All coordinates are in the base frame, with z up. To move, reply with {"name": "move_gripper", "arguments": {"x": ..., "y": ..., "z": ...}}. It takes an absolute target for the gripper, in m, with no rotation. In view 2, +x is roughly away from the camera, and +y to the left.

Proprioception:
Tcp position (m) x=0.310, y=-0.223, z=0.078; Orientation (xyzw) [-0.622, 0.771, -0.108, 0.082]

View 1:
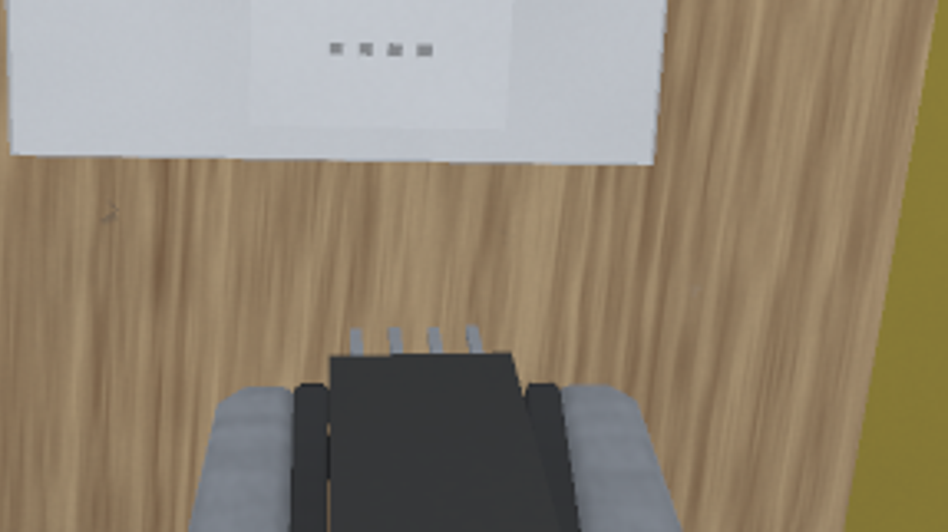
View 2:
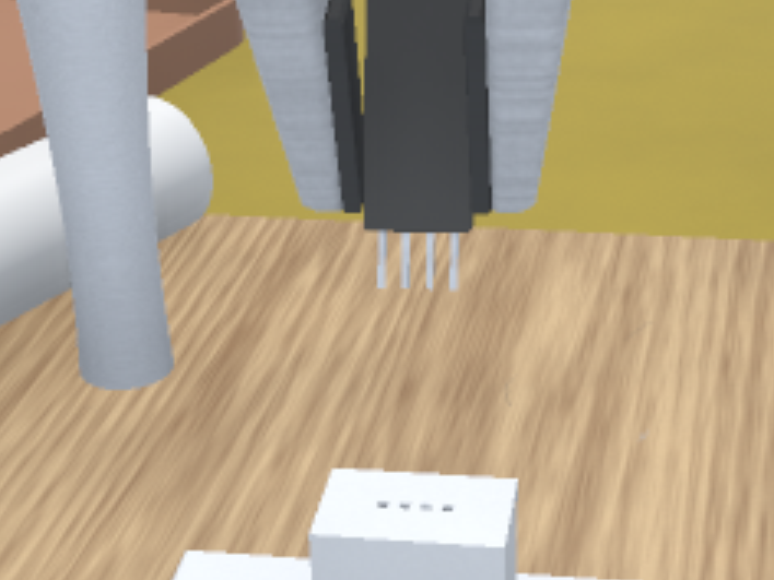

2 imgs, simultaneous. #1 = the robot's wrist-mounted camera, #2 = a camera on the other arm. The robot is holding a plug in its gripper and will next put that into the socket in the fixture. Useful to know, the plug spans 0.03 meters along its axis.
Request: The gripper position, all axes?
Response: x=0.310, y=-0.223, z=0.078
